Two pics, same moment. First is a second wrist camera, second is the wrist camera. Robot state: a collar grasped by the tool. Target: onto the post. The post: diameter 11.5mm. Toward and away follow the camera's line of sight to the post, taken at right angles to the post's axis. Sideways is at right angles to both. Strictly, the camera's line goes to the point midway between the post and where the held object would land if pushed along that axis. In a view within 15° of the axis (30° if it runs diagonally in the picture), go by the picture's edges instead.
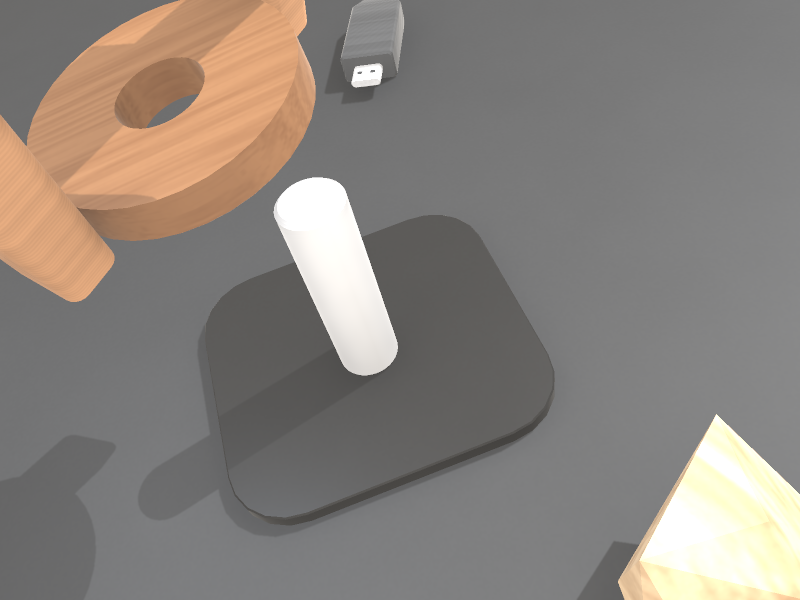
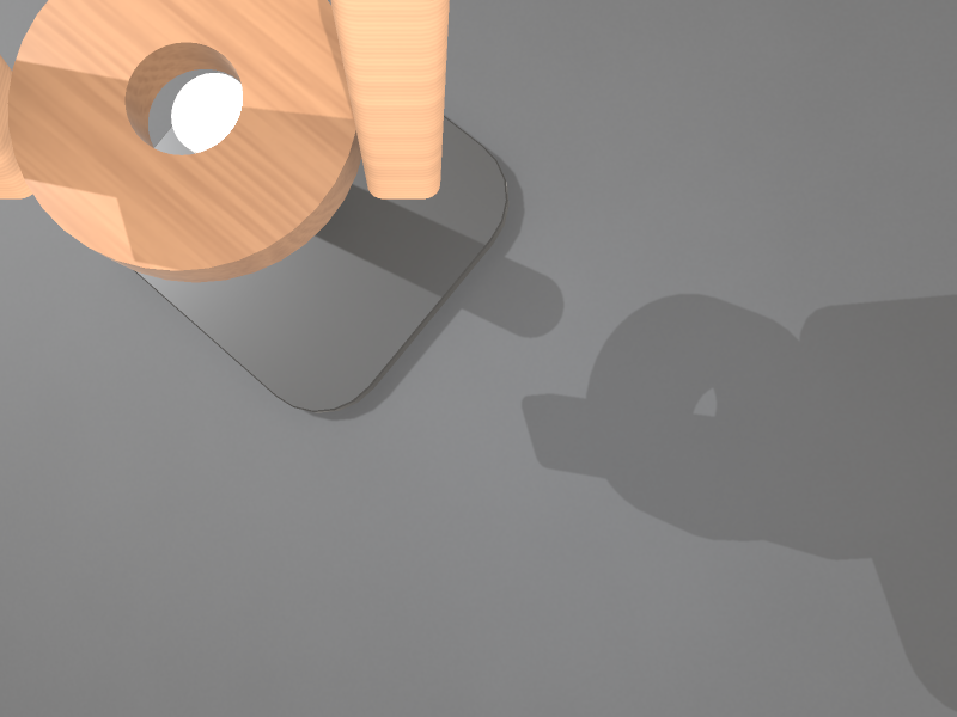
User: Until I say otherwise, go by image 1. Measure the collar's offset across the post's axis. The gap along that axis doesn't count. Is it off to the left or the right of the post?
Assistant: left

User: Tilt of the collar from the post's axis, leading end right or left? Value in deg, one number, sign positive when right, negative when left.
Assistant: 6

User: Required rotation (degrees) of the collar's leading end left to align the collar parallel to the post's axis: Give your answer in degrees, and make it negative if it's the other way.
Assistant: 6

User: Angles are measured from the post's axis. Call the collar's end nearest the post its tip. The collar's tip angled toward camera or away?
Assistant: away

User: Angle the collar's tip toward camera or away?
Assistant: toward
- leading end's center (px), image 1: [184, 127]
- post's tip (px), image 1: [308, 199]
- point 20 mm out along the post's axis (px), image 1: [263, 88]
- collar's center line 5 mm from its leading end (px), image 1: [164, 99]
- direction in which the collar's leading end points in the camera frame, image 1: [0.25, 0.51, 0.82]
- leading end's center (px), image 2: [203, 121]
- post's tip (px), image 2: [208, 110]
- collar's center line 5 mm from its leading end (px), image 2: [188, 103]
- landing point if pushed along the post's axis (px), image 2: [262, 171]
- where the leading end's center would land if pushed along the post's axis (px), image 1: [233, 220]

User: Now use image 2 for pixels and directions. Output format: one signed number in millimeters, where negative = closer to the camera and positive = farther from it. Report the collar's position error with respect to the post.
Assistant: -12

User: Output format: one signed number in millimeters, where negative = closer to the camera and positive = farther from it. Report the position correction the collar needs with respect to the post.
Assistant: 12
